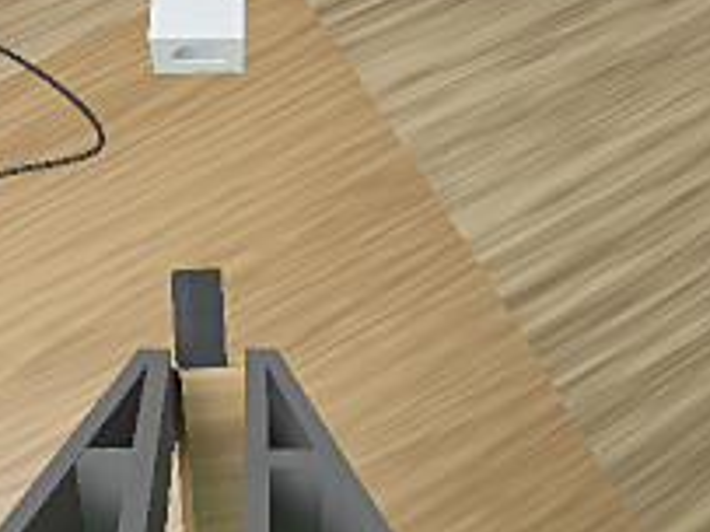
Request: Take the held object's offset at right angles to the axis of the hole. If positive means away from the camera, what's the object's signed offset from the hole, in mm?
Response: +3.2 mm

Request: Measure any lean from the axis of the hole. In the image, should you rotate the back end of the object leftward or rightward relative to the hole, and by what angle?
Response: Leftward, 5°

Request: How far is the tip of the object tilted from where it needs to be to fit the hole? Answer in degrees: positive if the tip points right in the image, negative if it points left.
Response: -5°

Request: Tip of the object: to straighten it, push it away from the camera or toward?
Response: Away

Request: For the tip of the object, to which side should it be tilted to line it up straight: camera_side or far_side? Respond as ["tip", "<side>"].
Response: ["tip", "far_side"]

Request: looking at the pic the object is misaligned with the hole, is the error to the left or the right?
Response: to the right
